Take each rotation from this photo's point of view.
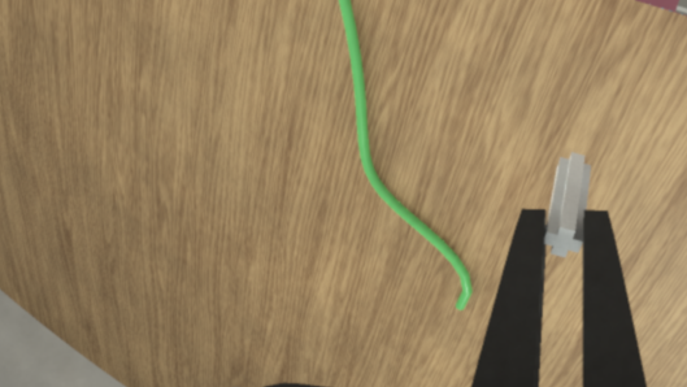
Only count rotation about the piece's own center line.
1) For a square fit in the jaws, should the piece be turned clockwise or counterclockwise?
counterclockwise
